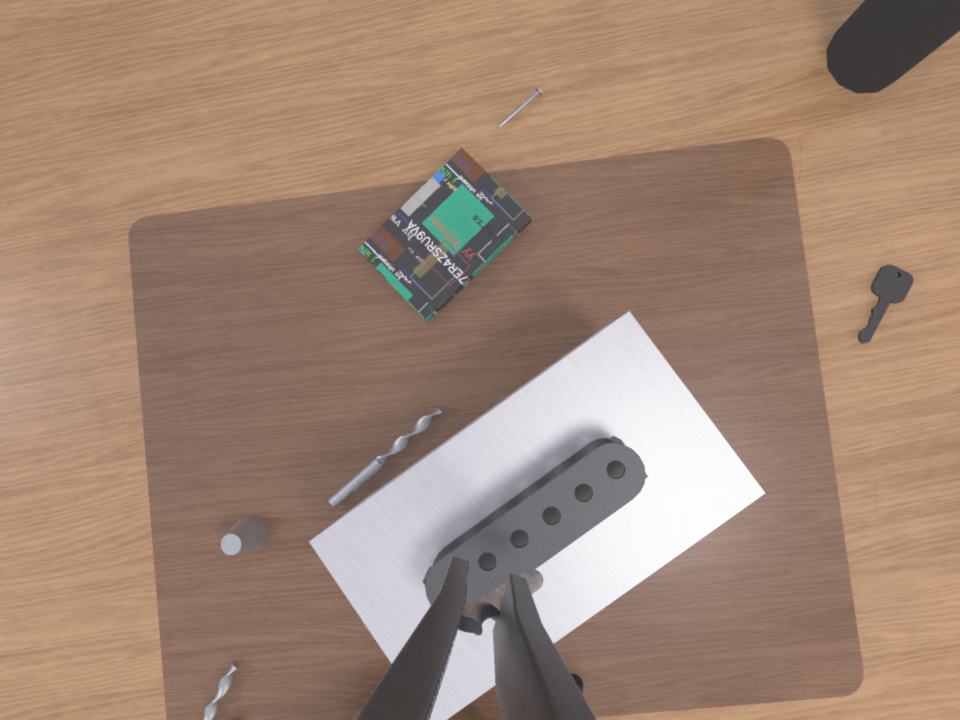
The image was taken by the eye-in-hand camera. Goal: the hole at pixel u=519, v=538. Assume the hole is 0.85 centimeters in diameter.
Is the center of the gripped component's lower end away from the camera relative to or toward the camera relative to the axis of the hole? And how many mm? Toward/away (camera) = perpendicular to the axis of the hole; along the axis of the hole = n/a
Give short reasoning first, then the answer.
Leading end at (533, 579), hole at (519, 538)
Gap along the axis ≈ 30.4 mm
Pushed straight in, it lands at (531, 558)
Its miss has a component of 20.1 px away from the camera
Scale that way ≈ 2.22 px/mm
Offset = 20.1 / 2.22 = 9.1 mm
Final answer: away, 9.1 mm
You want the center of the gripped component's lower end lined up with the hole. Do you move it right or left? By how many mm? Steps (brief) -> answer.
Leading end at (533, 579), hole at (519, 538)
Gap along the axis ≈ 30.4 mm
Pushed straight in, it lands at (531, 558)
Its miss has a component of 10.5 px right
Scale that way ≈ 2.19 px/mm
Offset = 10.5 / 2.19 = 4.8 mm
Final answer: left, 4.8 mm
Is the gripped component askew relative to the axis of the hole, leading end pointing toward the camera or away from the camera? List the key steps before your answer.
Leading end at (533, 579)
50 mm back along its center line: (507, 597)
If it were straight, that would be at (539, 629)
The difference has a component of 31.9 px toward the camera
At about 3.14 px/mm, that's 31.9 / 3.14 = 10.2 mm
Its tail end leans asin(10.2 / 50) = 12° that way, so its leading end points away from the camera
Final answer: away
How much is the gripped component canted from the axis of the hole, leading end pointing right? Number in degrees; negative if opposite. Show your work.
Leading end at (533, 579)
50 mm back along its center line: (507, 597)
If it were straight, that would be at (539, 629)
The difference has a component of 29.6 px left
At about 3.07 px/mm, that's 29.6 / 3.07 = 9.6 mm
Its tail end leans asin(9.6 / 50) = 11° that way, so its leading end points right
Final answer: +11
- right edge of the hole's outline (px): (528, 538)
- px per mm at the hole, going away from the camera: 2.2
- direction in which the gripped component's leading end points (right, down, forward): [0.26, 0.23, 0.94]
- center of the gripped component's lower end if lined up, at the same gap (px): (520, 557)
